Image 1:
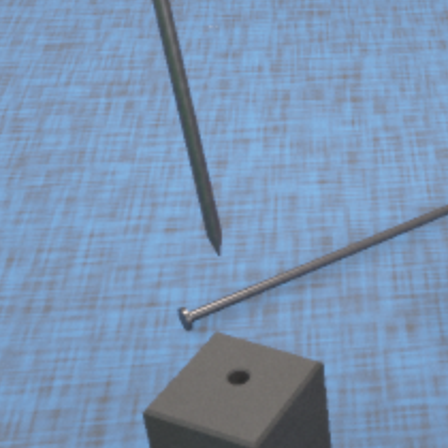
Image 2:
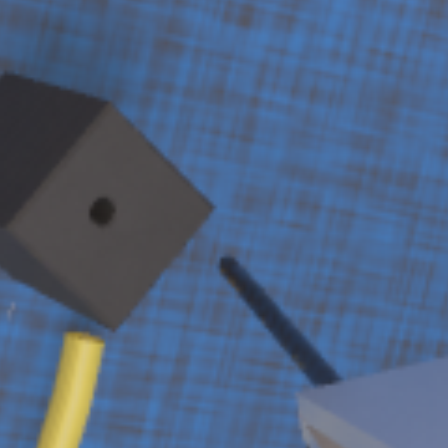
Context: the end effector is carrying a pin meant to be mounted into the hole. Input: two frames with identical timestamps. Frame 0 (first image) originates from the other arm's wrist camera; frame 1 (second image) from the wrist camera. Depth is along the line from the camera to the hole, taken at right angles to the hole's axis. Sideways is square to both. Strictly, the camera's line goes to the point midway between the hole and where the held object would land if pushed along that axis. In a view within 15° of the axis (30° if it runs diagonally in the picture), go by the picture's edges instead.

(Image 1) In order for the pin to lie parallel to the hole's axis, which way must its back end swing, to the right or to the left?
right
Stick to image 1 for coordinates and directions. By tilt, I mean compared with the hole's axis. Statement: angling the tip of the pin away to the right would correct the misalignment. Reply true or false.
false
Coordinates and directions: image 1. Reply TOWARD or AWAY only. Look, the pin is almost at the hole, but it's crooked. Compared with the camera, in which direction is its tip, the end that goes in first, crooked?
TOWARD
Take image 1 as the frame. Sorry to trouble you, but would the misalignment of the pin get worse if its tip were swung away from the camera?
No
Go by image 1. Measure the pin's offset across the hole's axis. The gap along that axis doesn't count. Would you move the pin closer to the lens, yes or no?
No
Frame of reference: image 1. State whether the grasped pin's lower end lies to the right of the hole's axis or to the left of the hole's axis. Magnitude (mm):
left, 0.2 mm
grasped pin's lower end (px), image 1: (219, 255)
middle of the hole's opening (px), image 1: (238, 376)
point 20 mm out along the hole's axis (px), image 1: (223, 278)
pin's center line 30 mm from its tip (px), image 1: (173, 57)
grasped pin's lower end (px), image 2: (222, 258)
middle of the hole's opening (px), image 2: (103, 212)
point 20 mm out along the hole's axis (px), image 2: (188, 246)
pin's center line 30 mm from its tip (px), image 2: (295, 343)
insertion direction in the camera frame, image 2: [-0.35, -0.12, 0.93]
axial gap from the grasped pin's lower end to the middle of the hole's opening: 25.1 mm
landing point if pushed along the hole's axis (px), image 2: (112, 213)
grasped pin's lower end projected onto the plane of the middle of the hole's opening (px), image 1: (238, 381)
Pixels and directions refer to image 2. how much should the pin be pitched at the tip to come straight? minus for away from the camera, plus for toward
+17°
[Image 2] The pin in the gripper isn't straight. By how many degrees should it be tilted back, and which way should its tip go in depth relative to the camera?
17°, tip toward the camera
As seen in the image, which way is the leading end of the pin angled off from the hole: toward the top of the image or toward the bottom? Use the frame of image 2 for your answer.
top
